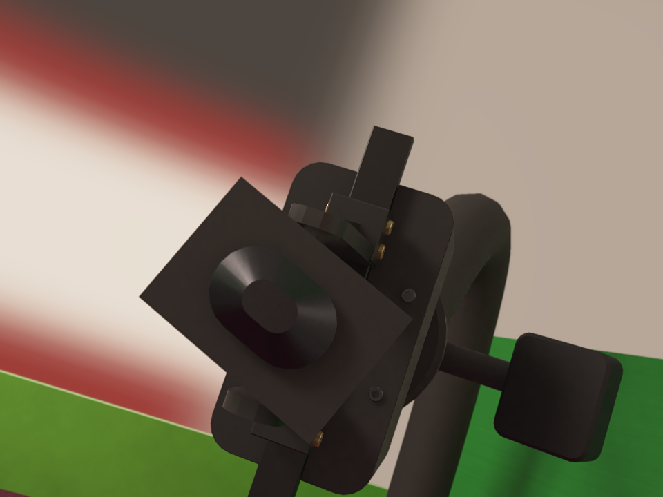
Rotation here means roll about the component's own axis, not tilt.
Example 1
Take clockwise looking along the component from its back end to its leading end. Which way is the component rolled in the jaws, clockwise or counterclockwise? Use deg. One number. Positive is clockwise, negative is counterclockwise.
-21
